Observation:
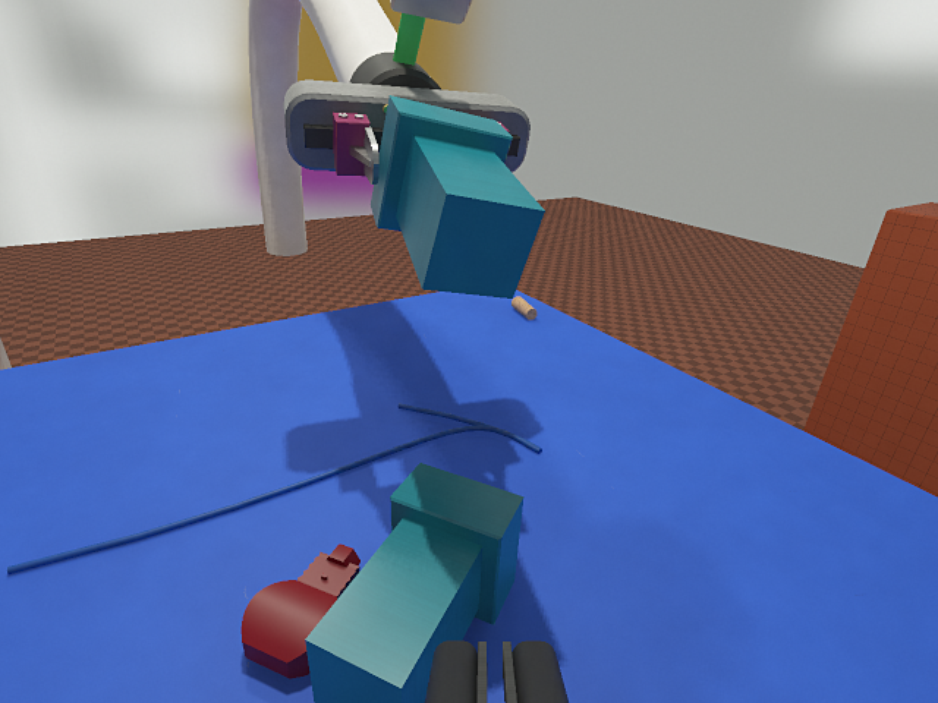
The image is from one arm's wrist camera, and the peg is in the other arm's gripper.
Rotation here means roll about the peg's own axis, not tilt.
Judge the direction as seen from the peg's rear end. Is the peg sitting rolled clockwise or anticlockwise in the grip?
Anticlockwise

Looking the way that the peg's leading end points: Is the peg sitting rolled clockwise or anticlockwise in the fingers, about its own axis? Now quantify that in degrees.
Anticlockwise, 8°

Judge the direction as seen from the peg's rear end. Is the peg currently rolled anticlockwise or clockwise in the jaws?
Anticlockwise
